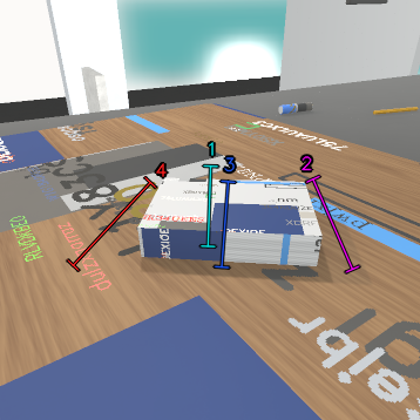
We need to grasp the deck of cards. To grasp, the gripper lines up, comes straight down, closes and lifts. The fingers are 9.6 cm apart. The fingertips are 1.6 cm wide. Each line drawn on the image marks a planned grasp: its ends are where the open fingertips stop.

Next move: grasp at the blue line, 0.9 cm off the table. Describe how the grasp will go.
It's held firmly, and lifts cleanly.
